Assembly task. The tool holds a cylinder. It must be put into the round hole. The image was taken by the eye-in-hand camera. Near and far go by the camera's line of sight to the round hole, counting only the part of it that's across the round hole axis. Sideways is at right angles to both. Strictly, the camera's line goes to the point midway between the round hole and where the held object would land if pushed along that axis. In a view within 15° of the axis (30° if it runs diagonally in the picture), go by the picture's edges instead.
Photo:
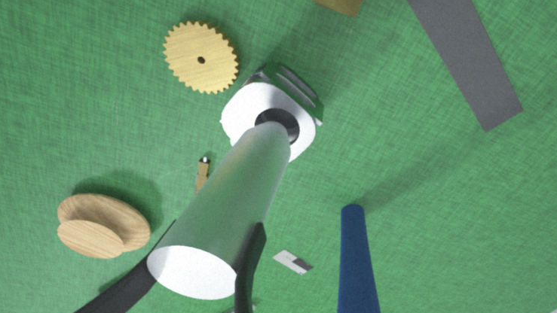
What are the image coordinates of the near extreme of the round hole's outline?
(284, 109)

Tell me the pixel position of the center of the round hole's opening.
(277, 128)

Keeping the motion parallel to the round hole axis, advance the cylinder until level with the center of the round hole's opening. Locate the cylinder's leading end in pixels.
(277, 126)

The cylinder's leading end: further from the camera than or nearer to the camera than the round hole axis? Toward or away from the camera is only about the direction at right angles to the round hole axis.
nearer

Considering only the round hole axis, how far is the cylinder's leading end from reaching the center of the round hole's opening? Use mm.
11 mm

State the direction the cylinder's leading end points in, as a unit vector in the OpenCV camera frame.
[0.06, -0.55, 0.83]

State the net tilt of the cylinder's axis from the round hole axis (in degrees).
5
